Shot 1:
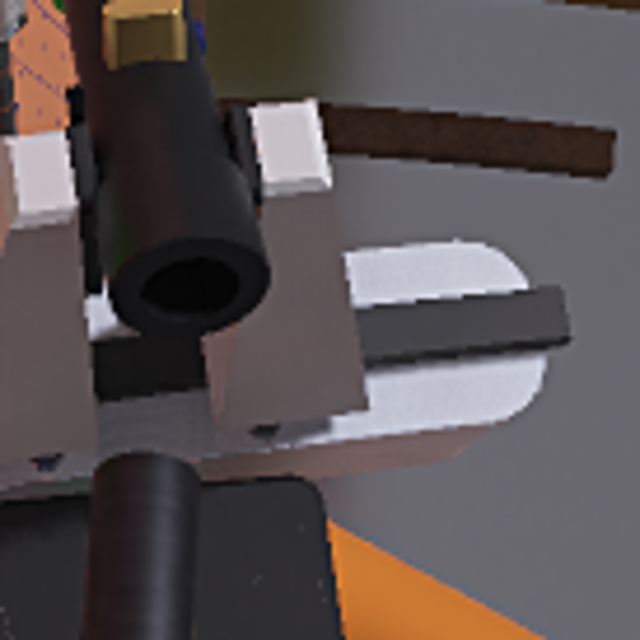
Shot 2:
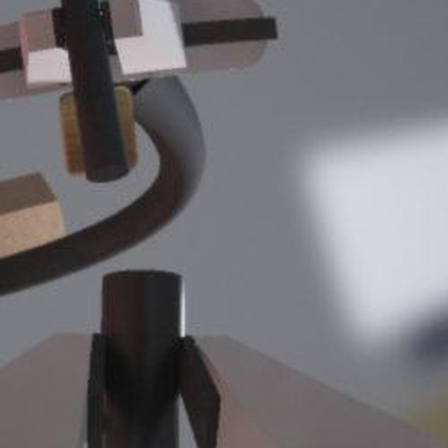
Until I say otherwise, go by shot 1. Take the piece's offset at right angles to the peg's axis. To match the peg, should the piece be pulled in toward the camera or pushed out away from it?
Pulled in

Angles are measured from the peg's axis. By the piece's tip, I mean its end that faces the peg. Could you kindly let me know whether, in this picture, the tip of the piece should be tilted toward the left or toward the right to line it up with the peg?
The tip should be tilted toward the left.

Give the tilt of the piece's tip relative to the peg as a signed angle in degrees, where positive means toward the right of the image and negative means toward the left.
+11.0°

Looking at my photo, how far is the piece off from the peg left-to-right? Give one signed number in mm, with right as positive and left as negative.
+3.1 mm

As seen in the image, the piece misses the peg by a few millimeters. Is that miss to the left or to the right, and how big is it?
To the right, 3.1 mm

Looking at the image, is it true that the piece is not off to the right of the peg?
No
